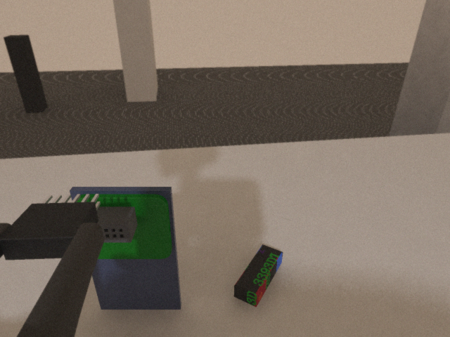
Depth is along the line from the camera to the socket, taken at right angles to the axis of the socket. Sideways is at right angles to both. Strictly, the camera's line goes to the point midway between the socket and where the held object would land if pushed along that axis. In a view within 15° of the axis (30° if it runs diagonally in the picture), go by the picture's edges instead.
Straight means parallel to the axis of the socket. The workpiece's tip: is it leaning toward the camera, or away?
away
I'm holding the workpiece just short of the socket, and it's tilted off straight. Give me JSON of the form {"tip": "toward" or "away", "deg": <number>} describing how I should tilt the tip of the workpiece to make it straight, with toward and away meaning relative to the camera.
{"tip": "toward", "deg": 5}
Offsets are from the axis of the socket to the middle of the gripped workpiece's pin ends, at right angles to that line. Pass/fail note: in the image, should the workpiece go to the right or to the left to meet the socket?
To the right
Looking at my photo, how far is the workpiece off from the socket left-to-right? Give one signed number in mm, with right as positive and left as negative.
-17.1 mm
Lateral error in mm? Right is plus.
-17.1 mm
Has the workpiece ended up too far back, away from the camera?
No
